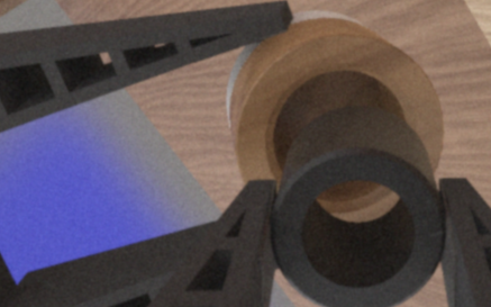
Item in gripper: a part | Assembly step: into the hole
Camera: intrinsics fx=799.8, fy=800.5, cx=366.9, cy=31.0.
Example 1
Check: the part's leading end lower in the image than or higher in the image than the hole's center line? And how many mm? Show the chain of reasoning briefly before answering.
Leading end at [357, 177], hole at [342, 139]
Gap along the axis ≈ 14.8 mm
Pushed straight in, it lands at [344, 155]
Its miss has a component of 16.0 px down in the image
Scale that way ≈ 4.31 px/mm
Offset = 16.0 / 4.31 = 3.7 mm
=> 3.7 mm lower

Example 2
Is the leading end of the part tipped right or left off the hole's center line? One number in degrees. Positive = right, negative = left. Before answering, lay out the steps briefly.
Leading end at [357, 177]
20 mm back along its center line: [358, 215]
If it were straight, that would be at [380, 213]
The difference has a component of 22.1 px left
At about 5.38 px/mm, that's 22.1 / 5.38 = 4.1 mm
Its tail end leans asin(4.1 / 20) = 12° that way, so its leading end points right
=> 12

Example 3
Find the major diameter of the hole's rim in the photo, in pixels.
138

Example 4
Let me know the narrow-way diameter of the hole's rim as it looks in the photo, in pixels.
129

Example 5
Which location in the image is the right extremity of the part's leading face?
[431, 176]

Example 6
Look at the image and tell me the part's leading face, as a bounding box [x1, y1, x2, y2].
[284, 105, 431, 246]

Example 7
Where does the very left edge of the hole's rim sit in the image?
[274, 143]

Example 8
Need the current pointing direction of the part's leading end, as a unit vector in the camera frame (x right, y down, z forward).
[-0.01, -0.17, 0.99]

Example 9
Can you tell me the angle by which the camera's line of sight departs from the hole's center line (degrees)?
20

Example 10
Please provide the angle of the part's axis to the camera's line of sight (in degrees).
20

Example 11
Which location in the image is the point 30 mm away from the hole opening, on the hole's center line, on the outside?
[373, 185]
